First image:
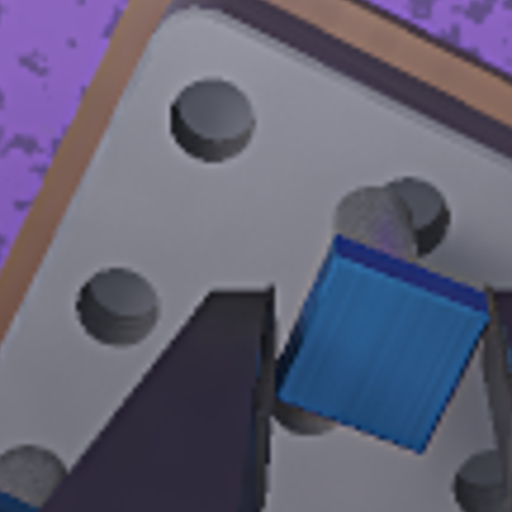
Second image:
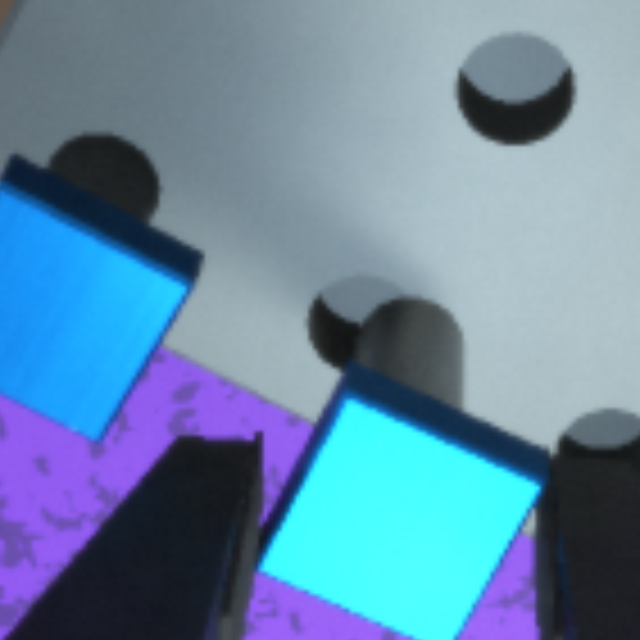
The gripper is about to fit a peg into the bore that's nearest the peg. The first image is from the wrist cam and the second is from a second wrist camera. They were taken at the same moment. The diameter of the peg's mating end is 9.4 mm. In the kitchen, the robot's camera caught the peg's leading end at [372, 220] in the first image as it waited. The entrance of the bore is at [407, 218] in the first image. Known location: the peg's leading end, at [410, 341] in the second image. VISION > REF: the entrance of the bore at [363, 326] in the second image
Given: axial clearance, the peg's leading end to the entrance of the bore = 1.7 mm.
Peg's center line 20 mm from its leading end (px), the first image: [376, 292]
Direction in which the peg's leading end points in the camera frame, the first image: [-0.01, -0.36, 0.93]
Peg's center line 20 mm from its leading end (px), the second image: [404, 439]
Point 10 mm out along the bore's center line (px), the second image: [357, 379]
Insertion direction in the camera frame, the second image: [0.02, -0.47, 0.88]
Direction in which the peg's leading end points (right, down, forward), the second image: [0.01, -0.40, 0.92]
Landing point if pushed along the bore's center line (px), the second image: [411, 332]
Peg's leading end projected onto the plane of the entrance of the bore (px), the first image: [371, 215]
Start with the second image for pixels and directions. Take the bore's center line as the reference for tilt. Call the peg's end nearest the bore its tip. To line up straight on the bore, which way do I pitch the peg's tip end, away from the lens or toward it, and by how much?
Toward the lens, 5°
